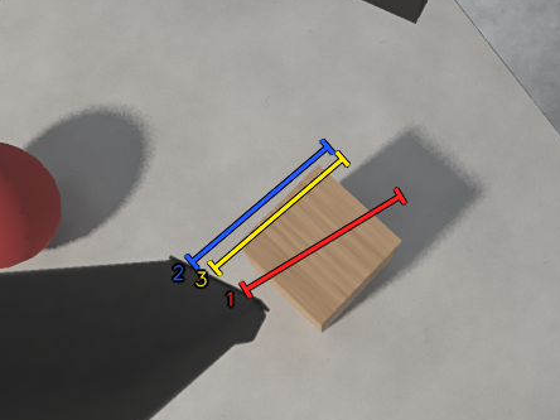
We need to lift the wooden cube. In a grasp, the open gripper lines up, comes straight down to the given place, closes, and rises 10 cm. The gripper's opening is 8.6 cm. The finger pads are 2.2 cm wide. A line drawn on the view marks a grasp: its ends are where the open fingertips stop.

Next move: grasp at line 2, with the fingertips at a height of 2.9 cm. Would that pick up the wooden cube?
No.
